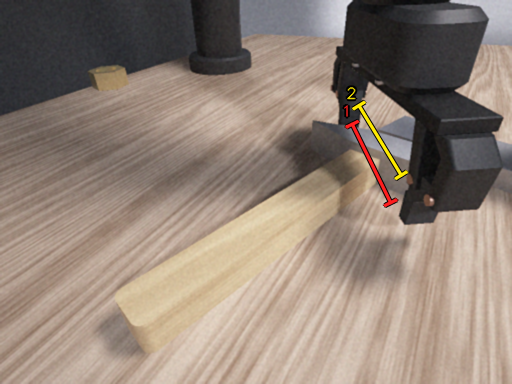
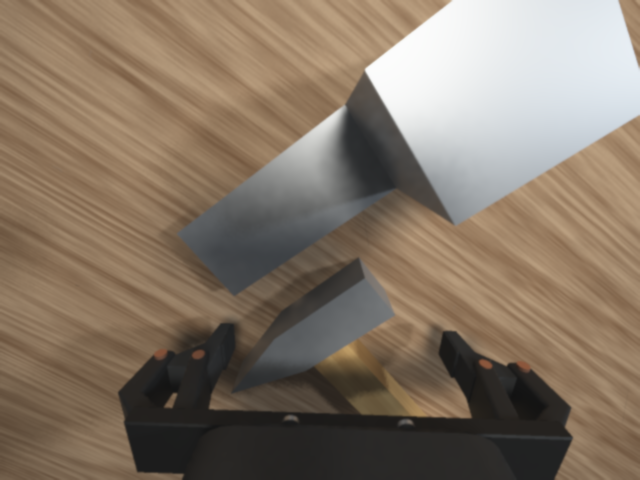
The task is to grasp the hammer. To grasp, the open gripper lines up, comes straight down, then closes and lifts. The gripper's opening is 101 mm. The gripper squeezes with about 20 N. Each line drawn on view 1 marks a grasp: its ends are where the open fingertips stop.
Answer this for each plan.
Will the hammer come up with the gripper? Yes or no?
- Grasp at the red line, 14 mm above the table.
Yes
